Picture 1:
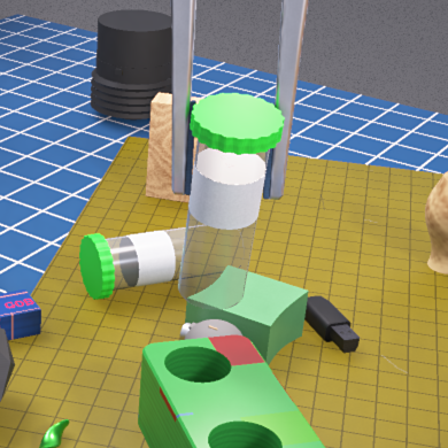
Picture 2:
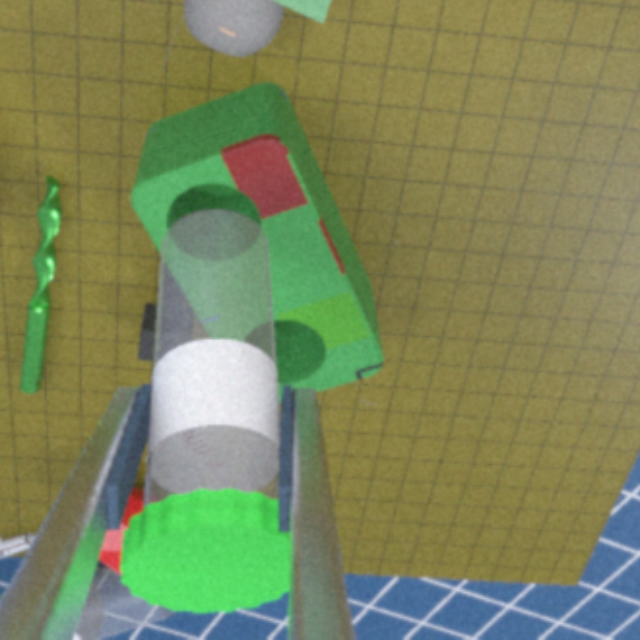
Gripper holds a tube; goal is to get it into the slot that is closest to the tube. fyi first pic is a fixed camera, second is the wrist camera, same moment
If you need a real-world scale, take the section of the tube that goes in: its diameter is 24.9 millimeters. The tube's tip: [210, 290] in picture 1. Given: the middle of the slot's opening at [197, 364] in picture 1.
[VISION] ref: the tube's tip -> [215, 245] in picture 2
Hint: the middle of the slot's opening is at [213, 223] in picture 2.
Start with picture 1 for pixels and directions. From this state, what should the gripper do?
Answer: Tilt the tube's tail end 3 degrees left and 9 degrees away from the camera, pivoting on its leading end. Shift the tube 2.2 mm left and 11.7 mm towards the camera. Then slide it straight in.
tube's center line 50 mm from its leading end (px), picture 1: [228, 179]
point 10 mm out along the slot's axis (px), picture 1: [199, 341]
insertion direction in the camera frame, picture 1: [-0.02, 0.87, 0.48]
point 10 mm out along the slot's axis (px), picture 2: [211, 245]
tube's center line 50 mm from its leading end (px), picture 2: [215, 433]
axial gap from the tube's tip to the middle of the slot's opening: 25.8 mm
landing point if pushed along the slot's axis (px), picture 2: [220, 186]
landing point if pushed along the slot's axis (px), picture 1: [205, 348]

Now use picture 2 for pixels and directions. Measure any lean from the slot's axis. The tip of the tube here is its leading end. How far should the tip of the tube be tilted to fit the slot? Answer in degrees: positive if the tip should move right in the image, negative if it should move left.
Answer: +4°

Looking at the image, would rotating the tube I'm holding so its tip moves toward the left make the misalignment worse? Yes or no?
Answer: Yes
